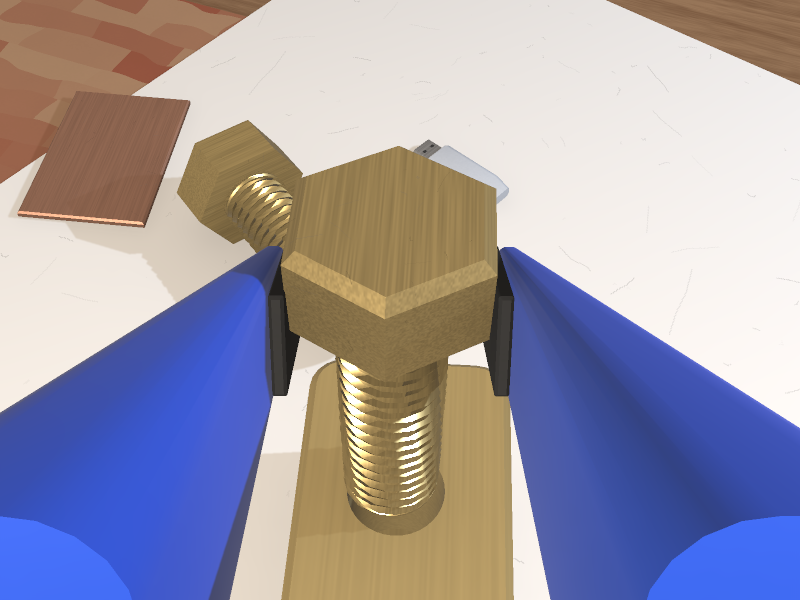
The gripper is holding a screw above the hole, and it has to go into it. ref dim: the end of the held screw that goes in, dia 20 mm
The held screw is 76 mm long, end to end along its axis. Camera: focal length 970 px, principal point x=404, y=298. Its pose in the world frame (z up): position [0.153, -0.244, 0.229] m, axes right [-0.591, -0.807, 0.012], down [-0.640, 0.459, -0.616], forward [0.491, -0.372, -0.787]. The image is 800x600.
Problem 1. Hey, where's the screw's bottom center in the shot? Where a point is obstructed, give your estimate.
x=391, y=476
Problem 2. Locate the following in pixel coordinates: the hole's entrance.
x=395, y=489
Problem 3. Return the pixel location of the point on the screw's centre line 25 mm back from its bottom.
x=391, y=409
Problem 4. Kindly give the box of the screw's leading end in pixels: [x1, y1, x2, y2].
[347, 438, 434, 515]
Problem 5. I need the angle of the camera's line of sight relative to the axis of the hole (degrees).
27
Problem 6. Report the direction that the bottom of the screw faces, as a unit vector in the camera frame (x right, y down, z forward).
[-0.01, 0.64, 0.77]
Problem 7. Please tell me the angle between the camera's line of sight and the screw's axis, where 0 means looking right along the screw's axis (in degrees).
30
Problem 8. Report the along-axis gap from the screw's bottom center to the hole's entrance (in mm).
3.6
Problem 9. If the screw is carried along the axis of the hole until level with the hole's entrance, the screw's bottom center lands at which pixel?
x=391, y=484
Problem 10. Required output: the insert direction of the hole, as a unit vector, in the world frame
[0.00, 0.00, -1.00]
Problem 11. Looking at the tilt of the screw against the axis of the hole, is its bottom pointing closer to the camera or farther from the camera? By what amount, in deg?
2° closer
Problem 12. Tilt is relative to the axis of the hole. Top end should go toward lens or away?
toward
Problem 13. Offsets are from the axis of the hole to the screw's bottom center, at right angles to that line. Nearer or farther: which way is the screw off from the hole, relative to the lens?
Farther
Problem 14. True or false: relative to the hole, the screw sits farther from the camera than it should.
True
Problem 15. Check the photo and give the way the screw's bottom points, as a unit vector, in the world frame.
[-0.03, 0.02, -1.00]
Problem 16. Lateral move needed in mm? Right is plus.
1.0 mm
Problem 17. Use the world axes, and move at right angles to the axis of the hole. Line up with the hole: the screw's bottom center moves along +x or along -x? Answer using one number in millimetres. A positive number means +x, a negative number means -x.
-1.6
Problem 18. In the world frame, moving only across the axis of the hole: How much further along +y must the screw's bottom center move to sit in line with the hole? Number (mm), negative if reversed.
0.0
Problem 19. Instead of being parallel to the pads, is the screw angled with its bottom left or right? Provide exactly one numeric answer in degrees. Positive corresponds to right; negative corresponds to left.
0
